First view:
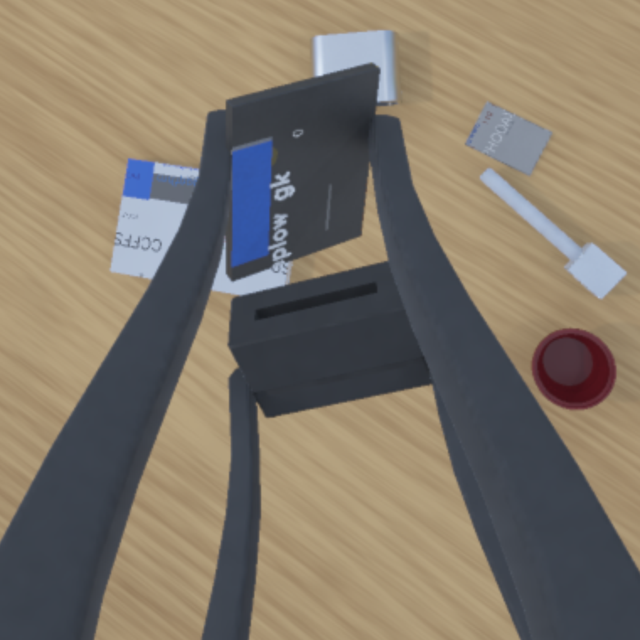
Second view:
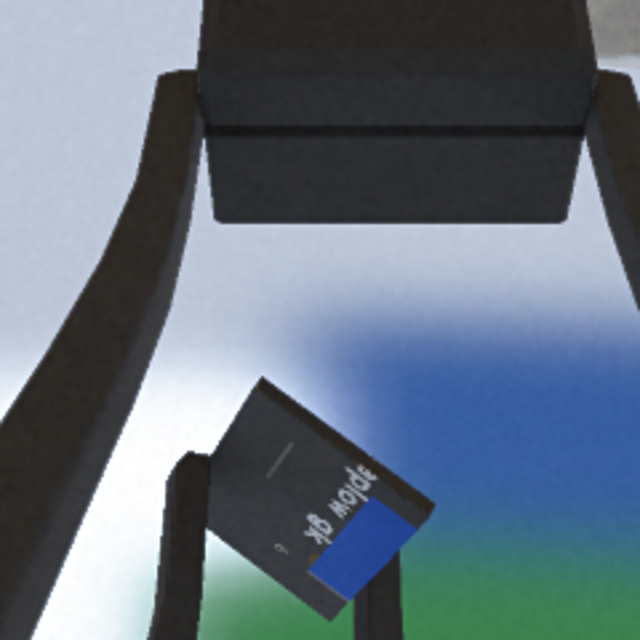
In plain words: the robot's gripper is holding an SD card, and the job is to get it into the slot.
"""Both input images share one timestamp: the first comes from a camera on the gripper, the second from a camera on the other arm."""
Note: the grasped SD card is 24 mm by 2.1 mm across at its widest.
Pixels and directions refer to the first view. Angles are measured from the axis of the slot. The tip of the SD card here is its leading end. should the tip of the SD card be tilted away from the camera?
no
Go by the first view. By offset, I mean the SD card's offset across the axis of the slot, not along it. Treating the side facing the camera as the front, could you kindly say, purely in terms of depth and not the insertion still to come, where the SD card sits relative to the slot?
In front of it
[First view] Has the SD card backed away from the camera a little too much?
No
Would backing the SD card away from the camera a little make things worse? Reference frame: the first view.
No
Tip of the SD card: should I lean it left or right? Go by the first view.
Right.
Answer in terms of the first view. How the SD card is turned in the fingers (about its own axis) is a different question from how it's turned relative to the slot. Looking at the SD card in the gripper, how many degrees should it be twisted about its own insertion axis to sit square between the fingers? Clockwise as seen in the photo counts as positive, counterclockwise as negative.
29.8°
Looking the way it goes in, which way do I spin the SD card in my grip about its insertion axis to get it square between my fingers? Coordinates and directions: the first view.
Clockwise
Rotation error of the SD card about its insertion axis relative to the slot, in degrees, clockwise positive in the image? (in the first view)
-29.8
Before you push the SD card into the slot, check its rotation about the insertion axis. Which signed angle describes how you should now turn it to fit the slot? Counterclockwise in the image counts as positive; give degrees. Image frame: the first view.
-29.8°
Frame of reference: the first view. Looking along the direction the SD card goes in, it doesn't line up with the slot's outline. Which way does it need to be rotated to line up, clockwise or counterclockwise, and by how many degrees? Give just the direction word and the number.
clockwise 29.8
